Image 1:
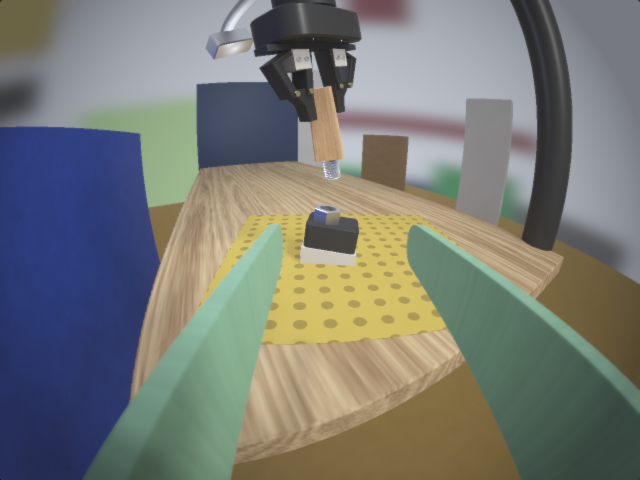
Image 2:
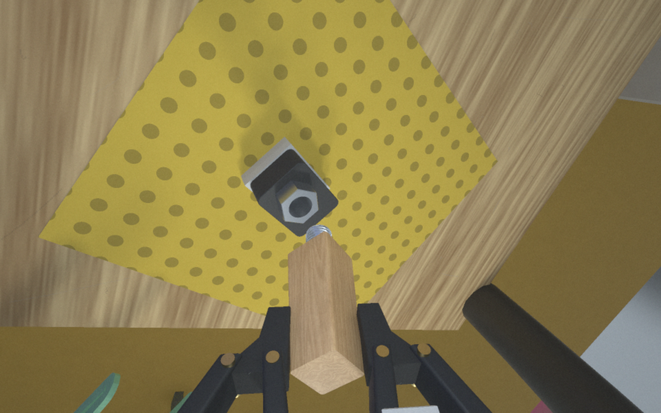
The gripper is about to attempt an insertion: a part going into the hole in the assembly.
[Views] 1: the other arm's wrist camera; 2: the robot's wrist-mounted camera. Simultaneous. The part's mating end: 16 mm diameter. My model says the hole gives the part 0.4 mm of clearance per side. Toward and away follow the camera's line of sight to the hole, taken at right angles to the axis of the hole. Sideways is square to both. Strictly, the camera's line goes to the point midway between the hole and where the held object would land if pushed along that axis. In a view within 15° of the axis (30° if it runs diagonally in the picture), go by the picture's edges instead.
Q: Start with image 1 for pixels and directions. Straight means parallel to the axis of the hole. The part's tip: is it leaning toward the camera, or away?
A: away
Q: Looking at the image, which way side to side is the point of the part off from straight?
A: Right
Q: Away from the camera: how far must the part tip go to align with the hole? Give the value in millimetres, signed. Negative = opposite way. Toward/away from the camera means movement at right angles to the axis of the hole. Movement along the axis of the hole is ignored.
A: +0.1
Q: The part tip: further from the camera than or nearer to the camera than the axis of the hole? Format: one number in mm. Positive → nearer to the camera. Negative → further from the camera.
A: +0.1
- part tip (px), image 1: x=332, y=177
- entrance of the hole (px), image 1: x=328, y=208
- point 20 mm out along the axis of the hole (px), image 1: x=331, y=189
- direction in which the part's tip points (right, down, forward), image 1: [0.15, 0.79, 0.59]
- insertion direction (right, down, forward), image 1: [-0.13, 0.91, 0.40]
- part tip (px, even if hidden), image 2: x=318, y=234
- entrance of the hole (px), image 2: x=300, y=207
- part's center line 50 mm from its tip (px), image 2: x=322, y=297
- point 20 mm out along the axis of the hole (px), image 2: x=311, y=223
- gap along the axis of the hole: 32.1 mm
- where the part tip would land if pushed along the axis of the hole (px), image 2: x=300, y=207
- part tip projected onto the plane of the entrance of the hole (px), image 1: x=328, y=208
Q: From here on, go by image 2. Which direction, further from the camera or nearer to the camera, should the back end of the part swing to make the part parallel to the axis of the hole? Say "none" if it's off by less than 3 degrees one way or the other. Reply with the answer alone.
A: further
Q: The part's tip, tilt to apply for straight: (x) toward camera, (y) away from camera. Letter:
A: x
